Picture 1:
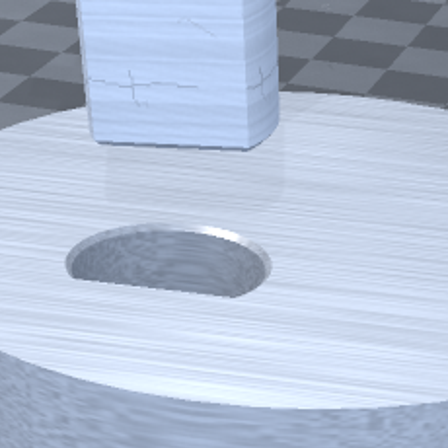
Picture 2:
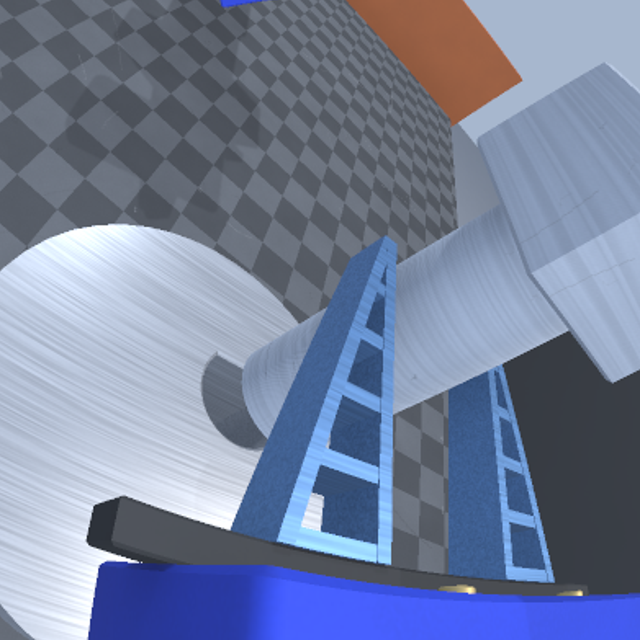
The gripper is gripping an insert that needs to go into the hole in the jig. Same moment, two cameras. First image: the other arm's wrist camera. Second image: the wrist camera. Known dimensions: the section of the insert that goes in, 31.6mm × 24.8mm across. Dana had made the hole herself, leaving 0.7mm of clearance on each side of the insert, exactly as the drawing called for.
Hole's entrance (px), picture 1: (168,262)
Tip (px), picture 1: (184,128)
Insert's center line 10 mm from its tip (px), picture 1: (180,68)
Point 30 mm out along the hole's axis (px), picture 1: (169,83)
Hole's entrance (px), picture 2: (247,397)
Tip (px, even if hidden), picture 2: (282,400)
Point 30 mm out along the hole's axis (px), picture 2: (309,364)
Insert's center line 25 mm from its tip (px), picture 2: (349,366)
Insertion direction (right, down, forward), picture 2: [-0.79, 0.45, 0.42]
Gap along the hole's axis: 20.1 mm
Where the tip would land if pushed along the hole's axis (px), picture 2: (242,419)
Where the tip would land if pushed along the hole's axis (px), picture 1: (183,244)
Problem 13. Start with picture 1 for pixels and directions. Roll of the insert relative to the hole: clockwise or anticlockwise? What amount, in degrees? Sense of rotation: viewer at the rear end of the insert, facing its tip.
0 deg
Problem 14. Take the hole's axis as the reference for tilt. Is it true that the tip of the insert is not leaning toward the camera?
Yes
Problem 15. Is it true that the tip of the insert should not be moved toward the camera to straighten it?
No
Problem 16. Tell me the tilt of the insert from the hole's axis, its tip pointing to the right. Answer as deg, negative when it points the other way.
+4
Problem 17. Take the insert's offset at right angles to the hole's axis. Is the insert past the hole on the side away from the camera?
Yes
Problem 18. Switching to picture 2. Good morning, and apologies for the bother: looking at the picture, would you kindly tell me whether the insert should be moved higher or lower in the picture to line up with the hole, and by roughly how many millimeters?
Higher, by 5.5 mm
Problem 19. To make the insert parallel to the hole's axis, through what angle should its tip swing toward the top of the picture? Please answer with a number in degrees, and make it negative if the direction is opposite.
+1
